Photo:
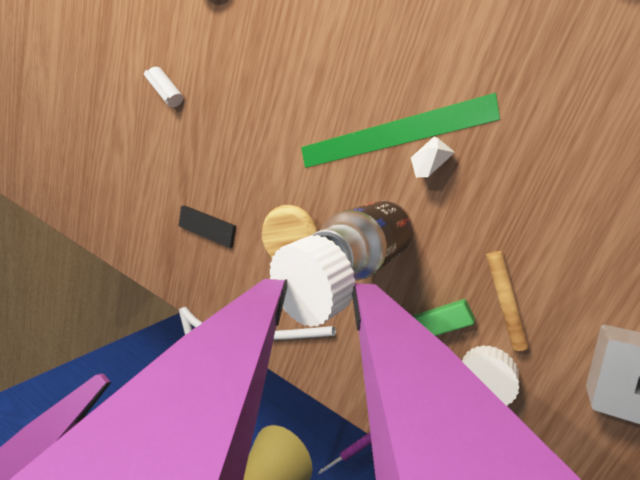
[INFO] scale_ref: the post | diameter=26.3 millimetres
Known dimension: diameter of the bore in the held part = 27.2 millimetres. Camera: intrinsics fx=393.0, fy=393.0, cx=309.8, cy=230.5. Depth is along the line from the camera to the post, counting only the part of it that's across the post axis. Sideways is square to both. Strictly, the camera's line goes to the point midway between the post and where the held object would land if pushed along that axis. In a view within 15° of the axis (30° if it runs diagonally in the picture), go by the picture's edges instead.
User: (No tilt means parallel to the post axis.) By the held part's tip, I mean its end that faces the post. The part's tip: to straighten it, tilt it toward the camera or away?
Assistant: Away, by 16°.
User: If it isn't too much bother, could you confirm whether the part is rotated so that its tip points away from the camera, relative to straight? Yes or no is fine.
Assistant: No
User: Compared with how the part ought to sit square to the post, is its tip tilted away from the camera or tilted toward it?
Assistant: Toward it
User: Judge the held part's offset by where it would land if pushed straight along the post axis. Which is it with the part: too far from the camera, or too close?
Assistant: Too close to the camera, 8 mm.
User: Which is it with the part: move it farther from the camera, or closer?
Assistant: Move it farther from the camera, 8 mm.
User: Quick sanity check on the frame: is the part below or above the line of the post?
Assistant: Below
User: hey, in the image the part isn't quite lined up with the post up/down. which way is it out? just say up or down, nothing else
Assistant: down
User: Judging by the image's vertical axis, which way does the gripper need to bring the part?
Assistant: Up
